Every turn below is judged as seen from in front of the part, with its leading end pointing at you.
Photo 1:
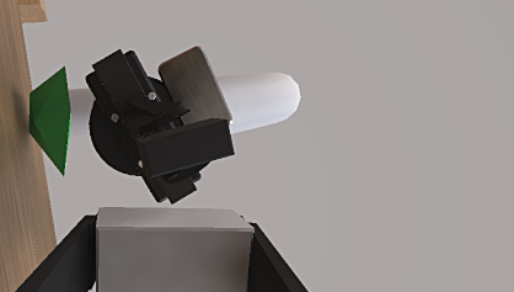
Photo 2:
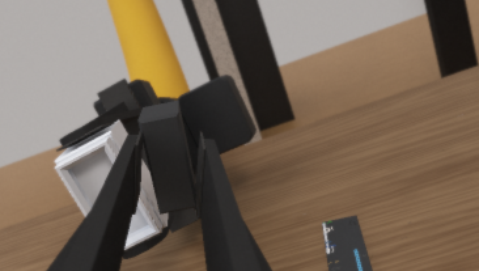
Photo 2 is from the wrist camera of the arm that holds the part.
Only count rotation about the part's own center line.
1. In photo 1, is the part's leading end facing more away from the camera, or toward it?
Toward
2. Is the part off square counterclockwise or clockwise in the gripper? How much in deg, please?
Clockwise, 15°
